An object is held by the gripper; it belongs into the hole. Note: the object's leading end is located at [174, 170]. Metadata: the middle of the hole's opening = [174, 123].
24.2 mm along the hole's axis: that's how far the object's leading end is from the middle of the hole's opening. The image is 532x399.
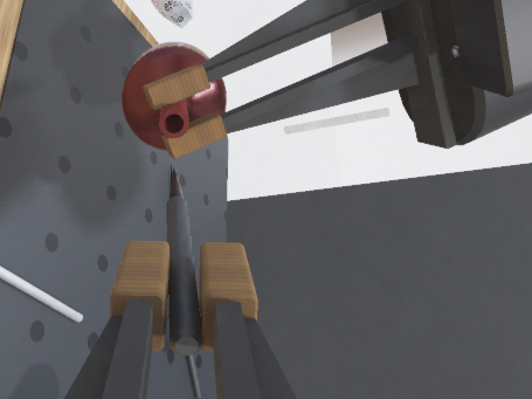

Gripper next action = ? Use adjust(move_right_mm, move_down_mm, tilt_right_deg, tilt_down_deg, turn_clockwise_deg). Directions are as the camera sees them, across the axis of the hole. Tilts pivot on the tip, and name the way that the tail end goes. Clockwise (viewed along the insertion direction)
adjust(-0.1, -11.7, -2, -3, 0)
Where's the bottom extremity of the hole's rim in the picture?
[174, 133]
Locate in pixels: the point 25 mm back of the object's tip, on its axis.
[176, 197]
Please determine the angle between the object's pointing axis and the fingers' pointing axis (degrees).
6
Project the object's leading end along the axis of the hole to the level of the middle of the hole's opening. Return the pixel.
[174, 152]
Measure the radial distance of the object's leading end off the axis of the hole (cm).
1.17
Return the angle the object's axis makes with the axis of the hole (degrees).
3
